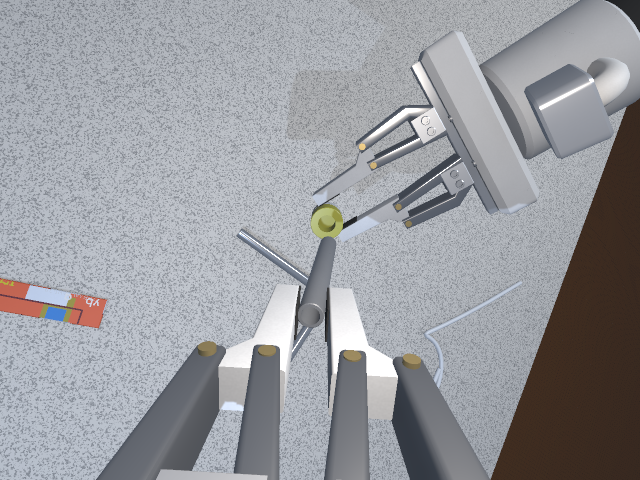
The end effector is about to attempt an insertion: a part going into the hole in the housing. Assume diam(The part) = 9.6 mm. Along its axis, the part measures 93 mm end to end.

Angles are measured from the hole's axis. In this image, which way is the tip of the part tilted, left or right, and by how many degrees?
Right, 5 degrees
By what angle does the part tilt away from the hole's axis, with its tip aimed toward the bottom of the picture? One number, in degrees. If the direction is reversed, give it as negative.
0
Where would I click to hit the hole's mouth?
[326, 223]
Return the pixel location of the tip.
[328, 244]
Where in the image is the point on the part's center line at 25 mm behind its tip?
[325, 257]
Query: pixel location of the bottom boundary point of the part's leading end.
[328, 251]
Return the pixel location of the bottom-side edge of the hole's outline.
[326, 232]
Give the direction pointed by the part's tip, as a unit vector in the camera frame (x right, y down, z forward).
[0.09, -0.26, 0.96]
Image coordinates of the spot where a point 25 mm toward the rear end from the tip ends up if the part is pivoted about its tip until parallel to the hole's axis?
[328, 257]
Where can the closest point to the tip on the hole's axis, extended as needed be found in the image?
[327, 243]
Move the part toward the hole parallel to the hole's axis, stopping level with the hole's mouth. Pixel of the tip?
[327, 224]
